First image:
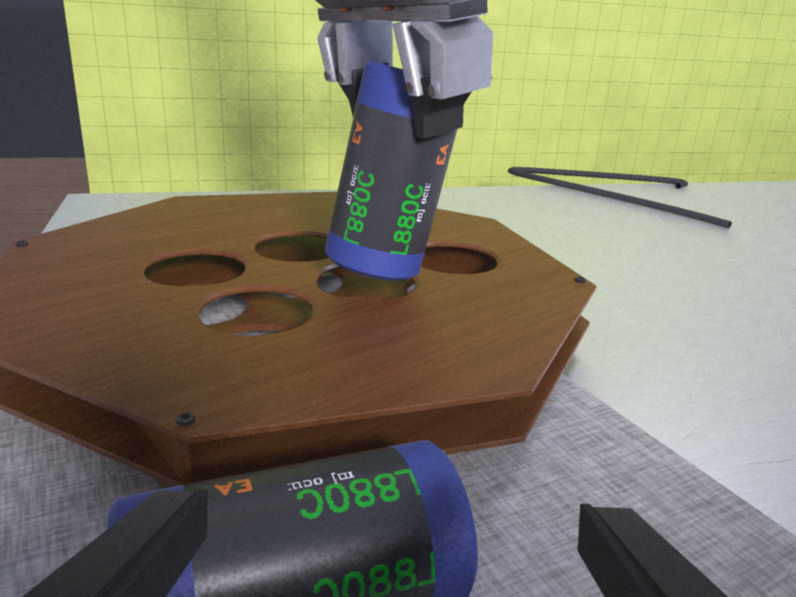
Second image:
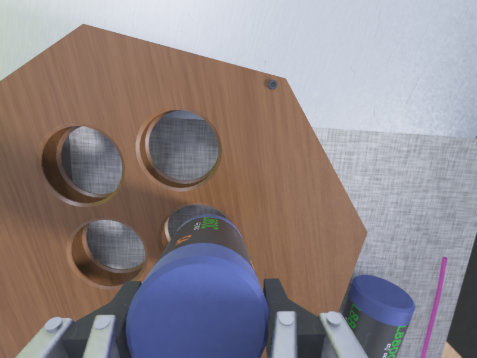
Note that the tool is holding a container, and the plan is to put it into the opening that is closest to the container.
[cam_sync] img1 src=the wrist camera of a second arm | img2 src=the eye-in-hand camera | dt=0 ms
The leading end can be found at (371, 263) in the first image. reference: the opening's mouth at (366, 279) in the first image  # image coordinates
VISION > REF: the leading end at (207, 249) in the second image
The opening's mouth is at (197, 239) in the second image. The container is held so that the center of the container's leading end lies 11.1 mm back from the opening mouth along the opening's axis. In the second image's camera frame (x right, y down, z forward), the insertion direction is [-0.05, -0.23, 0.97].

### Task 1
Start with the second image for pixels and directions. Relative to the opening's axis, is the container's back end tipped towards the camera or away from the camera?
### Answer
Towards
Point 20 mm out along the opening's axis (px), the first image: (367, 241)
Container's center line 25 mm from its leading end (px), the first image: (383, 214)
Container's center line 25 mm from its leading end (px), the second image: (206, 262)
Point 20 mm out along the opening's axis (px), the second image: (194, 254)
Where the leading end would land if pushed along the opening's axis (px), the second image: (208, 242)
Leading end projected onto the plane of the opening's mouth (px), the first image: (370, 285)
